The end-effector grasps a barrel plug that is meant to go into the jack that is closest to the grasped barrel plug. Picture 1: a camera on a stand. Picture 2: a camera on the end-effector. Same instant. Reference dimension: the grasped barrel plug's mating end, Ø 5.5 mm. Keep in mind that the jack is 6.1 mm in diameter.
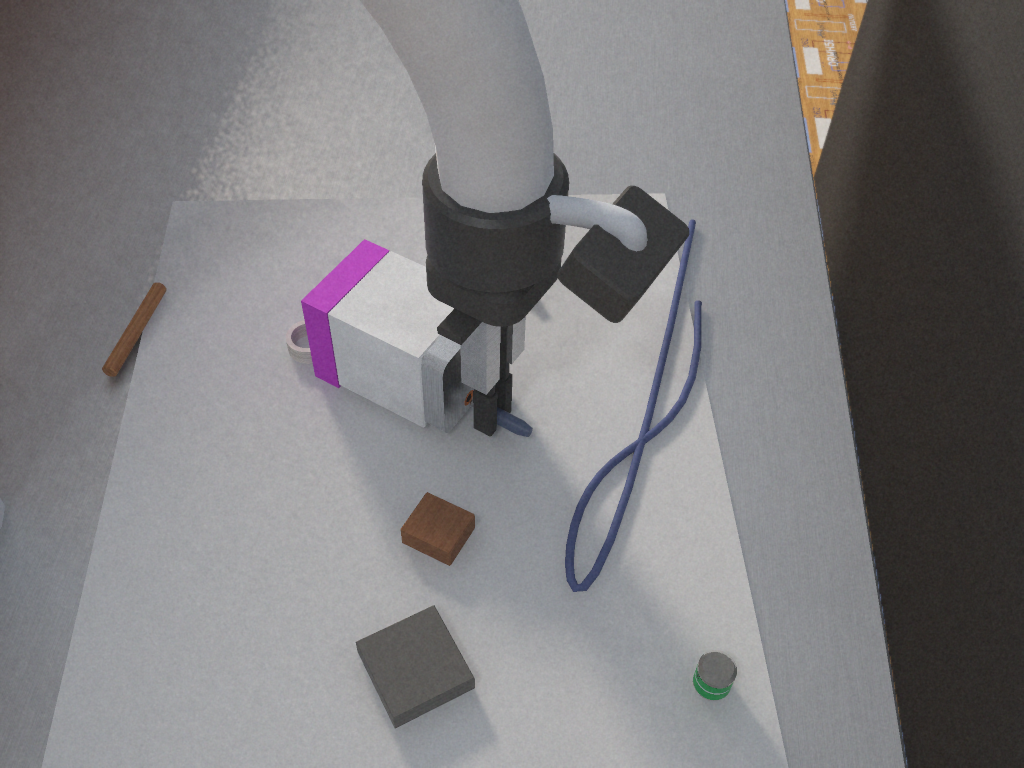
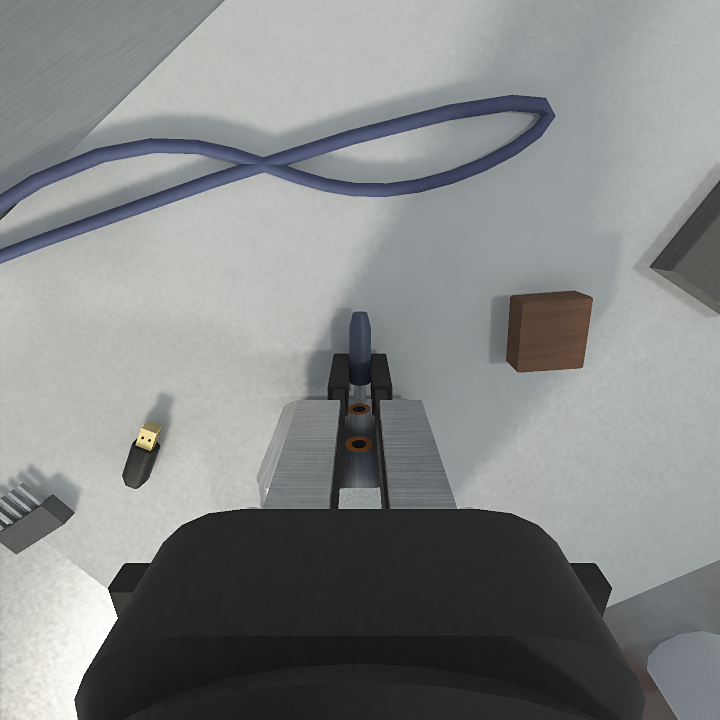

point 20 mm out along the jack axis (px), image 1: (495, 411)
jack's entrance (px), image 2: (359, 409)
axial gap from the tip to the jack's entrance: 0.20 cm
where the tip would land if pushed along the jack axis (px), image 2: (360, 406)
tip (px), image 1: (471, 402)
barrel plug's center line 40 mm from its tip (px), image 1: (524, 429)
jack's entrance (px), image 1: (469, 397)
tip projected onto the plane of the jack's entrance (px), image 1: (468, 401)
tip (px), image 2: (359, 402)
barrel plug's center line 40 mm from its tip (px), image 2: (359, 321)

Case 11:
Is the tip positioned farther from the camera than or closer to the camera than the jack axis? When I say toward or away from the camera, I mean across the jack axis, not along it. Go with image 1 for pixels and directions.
farther

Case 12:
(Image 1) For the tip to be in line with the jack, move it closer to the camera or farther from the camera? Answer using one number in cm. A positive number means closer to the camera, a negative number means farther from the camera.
0.21

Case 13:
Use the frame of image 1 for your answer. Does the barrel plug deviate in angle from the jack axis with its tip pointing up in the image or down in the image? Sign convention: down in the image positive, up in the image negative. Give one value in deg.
-1
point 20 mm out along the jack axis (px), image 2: (358, 370)

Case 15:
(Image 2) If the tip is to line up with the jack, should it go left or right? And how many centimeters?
left, 0.05 cm

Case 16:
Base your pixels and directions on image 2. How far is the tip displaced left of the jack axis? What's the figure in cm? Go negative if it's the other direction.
-0.05
